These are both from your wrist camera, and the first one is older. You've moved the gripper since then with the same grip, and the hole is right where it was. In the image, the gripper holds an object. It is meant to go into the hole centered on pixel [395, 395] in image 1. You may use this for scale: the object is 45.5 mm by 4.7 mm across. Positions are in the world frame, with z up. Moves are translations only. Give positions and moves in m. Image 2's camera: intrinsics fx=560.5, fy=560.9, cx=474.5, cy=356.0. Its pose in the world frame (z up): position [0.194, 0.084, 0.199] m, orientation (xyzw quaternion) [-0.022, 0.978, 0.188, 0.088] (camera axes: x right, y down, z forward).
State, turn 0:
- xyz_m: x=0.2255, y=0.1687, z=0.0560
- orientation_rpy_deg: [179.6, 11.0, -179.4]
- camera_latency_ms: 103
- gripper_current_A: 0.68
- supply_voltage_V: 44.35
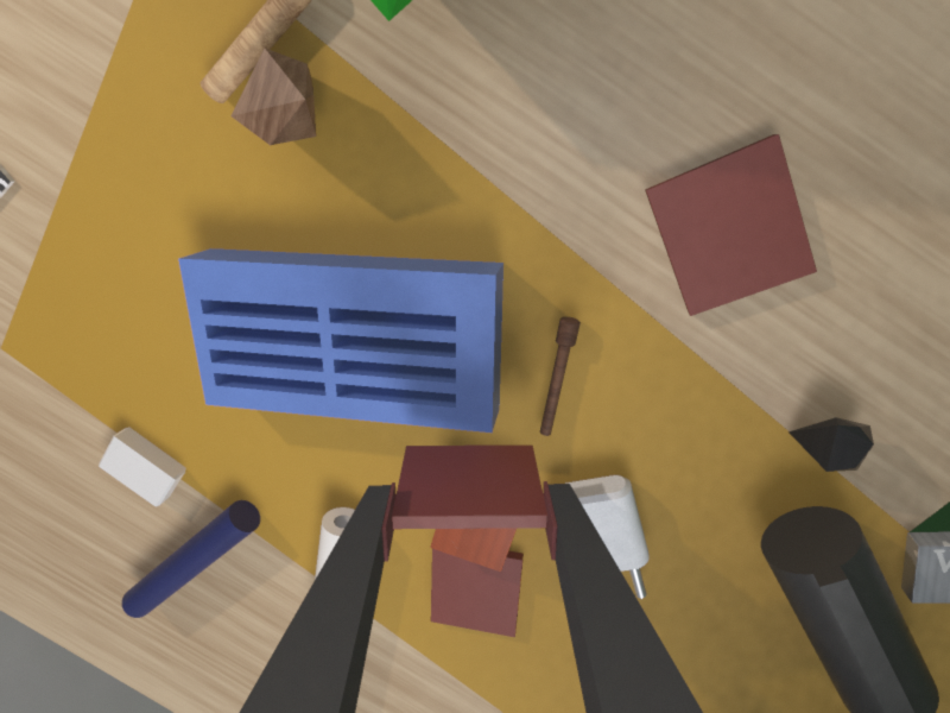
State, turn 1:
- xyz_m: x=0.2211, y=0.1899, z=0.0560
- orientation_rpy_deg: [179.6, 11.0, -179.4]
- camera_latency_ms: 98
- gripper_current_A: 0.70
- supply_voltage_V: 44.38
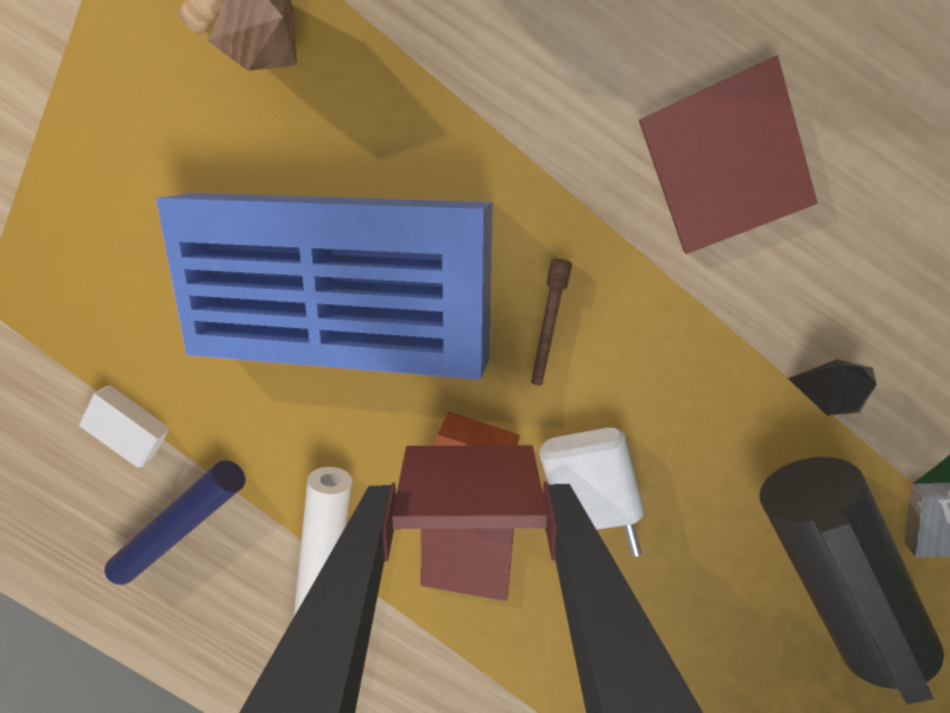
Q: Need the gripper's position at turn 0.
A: x=0.2255, y=0.1687, z=0.0560
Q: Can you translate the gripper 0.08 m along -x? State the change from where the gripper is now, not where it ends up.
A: x=-0.0800, y=0.0000, z=0.0000
